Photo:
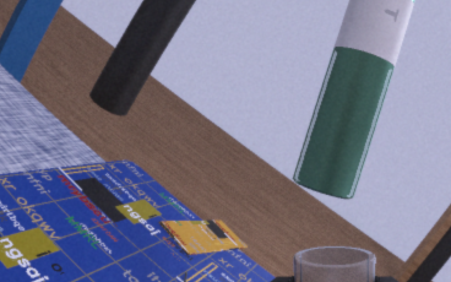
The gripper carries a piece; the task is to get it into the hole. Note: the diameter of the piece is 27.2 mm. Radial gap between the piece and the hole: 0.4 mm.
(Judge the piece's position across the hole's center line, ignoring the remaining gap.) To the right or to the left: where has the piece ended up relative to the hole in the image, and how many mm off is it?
To the left, 5 mm
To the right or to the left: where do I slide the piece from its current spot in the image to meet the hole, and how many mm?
To the right, 5 mm
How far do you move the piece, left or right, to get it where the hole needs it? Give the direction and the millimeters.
5 mm right
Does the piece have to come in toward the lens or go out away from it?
in
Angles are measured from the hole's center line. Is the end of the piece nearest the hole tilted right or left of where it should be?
left
